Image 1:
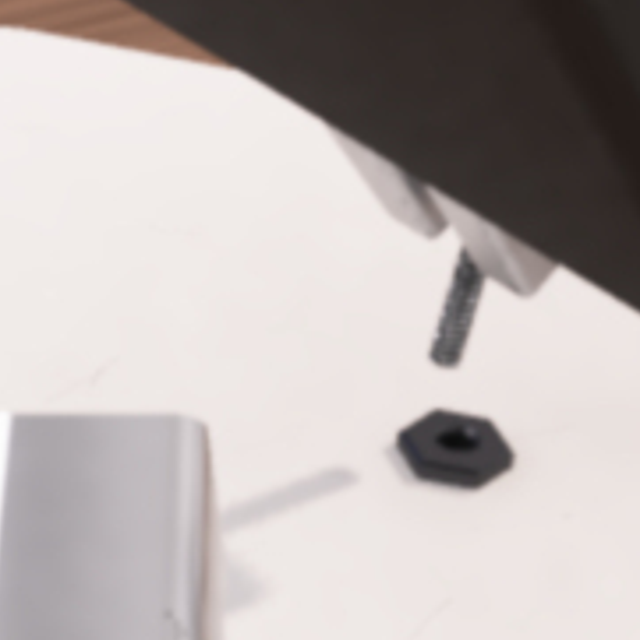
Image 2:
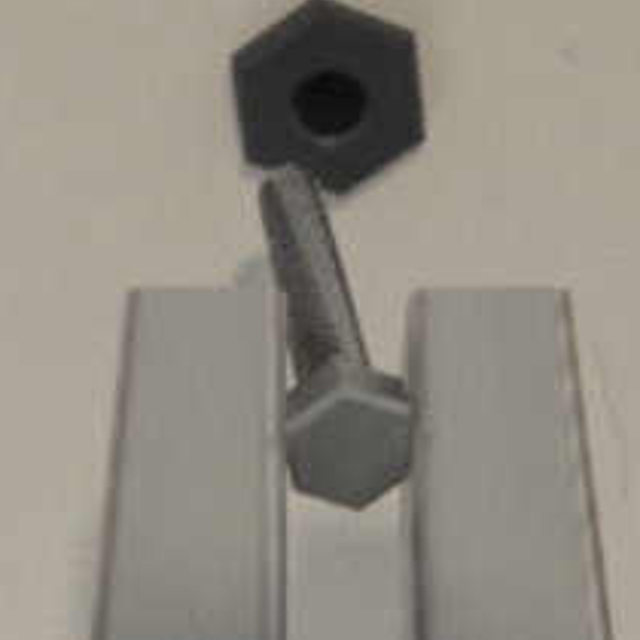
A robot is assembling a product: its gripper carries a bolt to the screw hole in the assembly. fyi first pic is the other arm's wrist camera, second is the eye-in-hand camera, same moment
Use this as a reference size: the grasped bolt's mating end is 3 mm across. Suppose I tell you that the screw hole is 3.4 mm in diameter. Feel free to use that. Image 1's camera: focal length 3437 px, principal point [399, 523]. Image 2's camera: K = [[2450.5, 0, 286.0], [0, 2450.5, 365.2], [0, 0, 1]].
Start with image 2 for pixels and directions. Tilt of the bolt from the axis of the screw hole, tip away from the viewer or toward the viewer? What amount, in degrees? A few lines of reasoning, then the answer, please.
If it were straight, the bolt would be seen about 27° from end-on
It's seen about 23° from end-on
Its back end leans 27 - 23 = 4° toward the viewer, so its tip points away from the viewer
So: away, 4 degrees

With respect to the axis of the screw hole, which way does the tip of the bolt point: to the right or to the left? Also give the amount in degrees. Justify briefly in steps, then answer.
Tip at [289, 194]
20 mm back along its center line: [339, 400]
If it were straight, that would be at [302, 437]
The difference has a component of 39.3 px to the right
At about 26.49 px/mm, that's 39.3 / 26.49 = 1.5 mm
Its back end leans asin(1.5 / 20) = 4° that way, so its tip points to the left
So: left, 4 degrees

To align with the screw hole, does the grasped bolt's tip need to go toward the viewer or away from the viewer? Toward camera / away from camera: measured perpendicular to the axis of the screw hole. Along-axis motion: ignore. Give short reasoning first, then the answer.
Image 2: tip at [289, 194], screw hole at [330, 108]
Image 1: tip at [444, 360], screw hole at [457, 438]
Let g be the gap along the axis, d the offset away from image 2's camera, and s the offset to the right in image 2
s ≈ -2.2 mm
In image 2 it looks 3.6 mm out along the axis: 0.43 g + 0.9 d + 0.02 s = 3.6
In image 1 it looks 6.2 mm out along the axis: 0.82 g - 0.46 d - 0.32 s = 6.2
Solving: g = 7.1 mm, d = 0.7 mm
So: toward
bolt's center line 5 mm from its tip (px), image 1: [459, 311]
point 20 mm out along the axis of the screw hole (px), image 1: [493, 236]
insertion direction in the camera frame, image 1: [-0.13, 0.80, 0.59]
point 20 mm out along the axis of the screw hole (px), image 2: [350, 322]
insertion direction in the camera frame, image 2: [-0.02, -0.52, 0.85]
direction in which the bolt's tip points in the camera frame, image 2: [-0.09, -0.45, 0.89]
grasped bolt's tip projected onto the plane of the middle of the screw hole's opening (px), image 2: [285, 126]
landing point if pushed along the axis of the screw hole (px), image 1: [432, 429]
